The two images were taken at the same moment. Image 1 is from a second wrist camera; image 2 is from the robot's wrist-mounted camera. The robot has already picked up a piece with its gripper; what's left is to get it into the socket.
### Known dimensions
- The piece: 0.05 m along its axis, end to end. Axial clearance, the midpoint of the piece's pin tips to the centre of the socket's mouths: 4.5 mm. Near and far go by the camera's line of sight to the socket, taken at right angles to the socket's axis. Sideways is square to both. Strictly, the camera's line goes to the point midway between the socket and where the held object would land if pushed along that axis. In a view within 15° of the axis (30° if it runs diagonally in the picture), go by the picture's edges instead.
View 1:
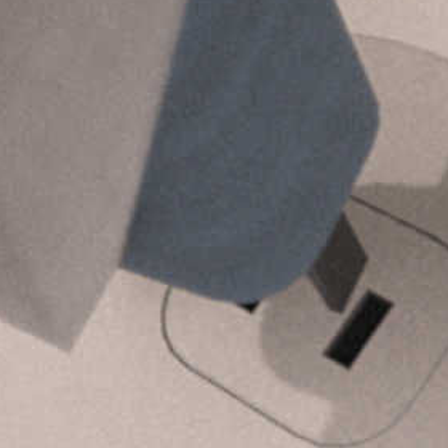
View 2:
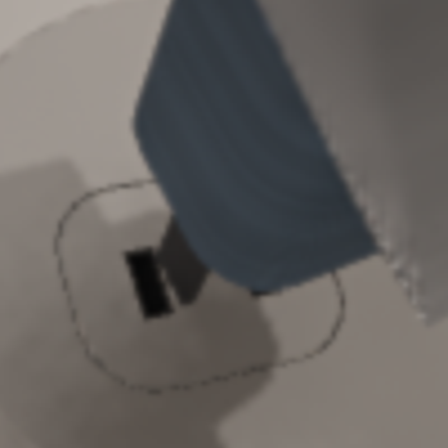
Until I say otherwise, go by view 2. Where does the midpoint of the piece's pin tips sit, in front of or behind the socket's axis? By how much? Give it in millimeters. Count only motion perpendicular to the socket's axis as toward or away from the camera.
0.2 mm in front
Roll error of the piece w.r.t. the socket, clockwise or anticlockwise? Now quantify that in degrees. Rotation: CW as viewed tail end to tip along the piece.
10 degrees anticlockwise
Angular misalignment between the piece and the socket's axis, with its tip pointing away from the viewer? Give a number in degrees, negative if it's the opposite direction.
0
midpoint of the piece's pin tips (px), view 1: (294, 268)
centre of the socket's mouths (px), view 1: (309, 301)
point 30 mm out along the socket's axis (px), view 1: (203, 146)
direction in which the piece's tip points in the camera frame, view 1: [0.30, 0.44, 0.84]
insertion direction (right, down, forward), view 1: [0.30, 0.44, 0.84]
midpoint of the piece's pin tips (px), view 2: (225, 261)
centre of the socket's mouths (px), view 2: (202, 272)
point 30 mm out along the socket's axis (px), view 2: (281, 117)
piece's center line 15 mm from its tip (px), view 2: (263, 188)
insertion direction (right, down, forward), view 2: [-0.40, 0.46, 0.79]
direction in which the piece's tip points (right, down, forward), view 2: [-0.40, 0.46, 0.79]
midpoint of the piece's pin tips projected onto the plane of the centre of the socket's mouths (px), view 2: (215, 280)
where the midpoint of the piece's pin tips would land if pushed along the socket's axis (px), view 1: (307, 287)
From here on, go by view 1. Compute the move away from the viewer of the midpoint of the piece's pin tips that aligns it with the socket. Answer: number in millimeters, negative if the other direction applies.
-1.5
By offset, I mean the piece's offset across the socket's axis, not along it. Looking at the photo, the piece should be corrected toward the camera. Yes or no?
Yes
